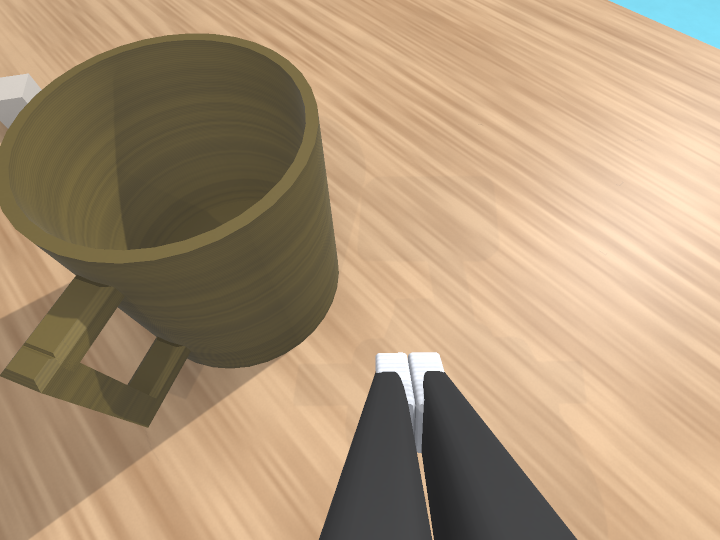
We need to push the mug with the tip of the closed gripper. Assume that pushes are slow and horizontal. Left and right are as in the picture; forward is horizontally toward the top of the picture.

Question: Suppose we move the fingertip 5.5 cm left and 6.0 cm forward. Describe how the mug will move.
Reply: It slides, and turns counterclockwise by about 15° (seen from above).

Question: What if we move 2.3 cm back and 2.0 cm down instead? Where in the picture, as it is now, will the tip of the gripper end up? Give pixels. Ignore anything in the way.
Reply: (405, 477)

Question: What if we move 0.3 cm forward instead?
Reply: (406, 365)
